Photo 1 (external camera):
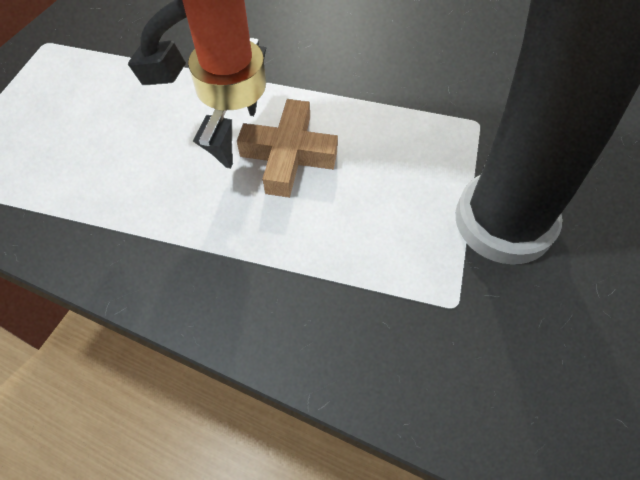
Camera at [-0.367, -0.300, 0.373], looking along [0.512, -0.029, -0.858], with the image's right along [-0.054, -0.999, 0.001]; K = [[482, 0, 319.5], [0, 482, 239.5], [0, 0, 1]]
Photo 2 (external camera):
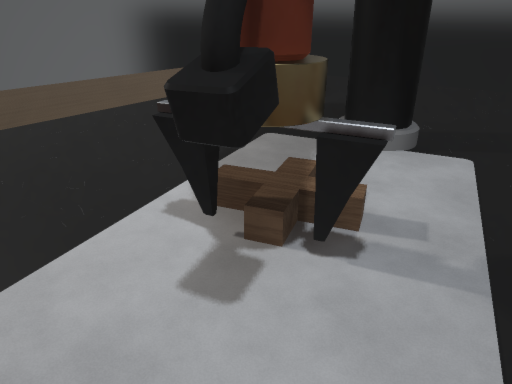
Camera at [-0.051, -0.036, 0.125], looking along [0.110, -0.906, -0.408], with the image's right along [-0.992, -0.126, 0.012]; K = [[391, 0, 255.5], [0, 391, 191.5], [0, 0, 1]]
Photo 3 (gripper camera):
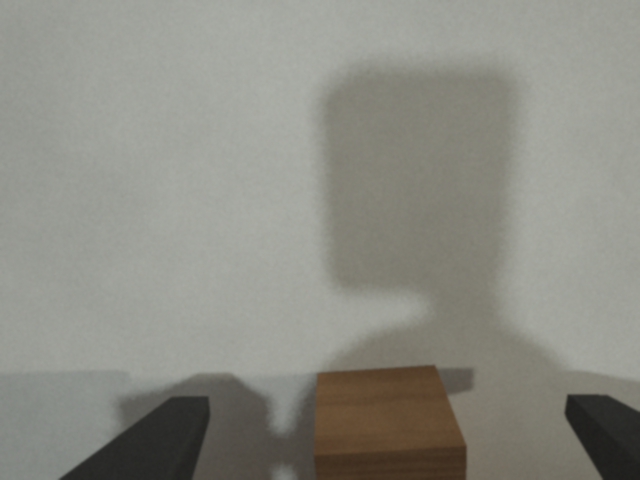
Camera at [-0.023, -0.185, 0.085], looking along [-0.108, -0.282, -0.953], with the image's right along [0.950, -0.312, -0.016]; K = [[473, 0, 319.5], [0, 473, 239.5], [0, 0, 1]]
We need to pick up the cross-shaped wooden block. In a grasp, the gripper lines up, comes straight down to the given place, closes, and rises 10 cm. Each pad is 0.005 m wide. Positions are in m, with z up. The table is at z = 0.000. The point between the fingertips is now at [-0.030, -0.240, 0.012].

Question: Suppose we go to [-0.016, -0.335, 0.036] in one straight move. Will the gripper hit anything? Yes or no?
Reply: Yes
